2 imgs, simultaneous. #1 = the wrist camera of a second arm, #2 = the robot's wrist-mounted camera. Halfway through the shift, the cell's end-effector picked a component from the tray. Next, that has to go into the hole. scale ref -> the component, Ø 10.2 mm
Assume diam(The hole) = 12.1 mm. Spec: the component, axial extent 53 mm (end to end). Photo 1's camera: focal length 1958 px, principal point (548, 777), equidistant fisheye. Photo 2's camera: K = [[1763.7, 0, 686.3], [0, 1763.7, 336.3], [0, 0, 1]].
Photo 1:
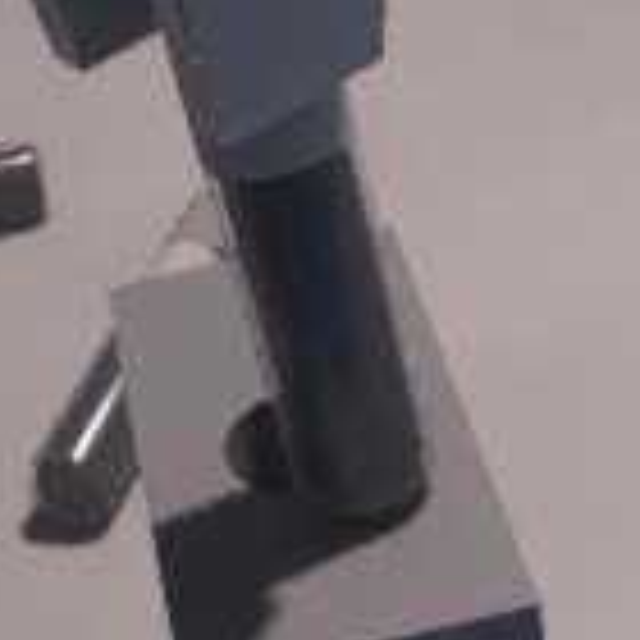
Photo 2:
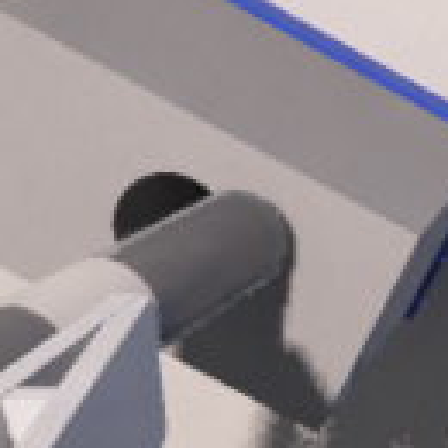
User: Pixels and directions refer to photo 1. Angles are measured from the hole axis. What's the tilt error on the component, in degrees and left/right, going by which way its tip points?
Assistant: 5° right
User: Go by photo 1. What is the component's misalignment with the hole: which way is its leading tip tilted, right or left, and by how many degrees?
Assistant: Right, 5 degrees
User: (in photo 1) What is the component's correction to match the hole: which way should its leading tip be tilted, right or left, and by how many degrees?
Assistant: Left, 5 degrees
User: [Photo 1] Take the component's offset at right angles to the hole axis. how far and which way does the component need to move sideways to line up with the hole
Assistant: 4 mm left
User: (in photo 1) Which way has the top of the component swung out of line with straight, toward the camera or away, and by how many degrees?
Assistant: Away from the camera, 7°
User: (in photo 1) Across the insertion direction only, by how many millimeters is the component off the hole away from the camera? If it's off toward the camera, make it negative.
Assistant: -6 mm
